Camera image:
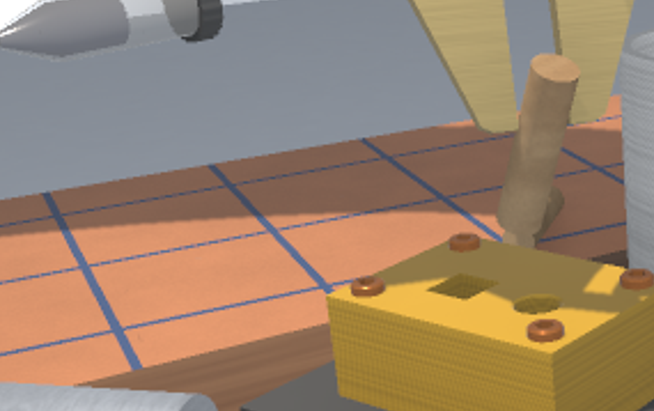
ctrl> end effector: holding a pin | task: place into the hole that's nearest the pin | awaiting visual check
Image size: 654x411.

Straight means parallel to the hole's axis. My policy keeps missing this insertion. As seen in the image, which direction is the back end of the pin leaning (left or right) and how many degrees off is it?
Right, 14 degrees
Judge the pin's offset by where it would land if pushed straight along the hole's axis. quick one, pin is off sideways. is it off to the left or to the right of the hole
to the left
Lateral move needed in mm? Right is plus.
2.1 mm
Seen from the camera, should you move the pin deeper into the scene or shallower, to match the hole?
Shallower
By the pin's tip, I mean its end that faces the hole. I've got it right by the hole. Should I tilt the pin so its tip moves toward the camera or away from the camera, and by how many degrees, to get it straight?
Tip toward the camera, 20°
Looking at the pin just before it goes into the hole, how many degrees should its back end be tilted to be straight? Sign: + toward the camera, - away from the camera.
-20°
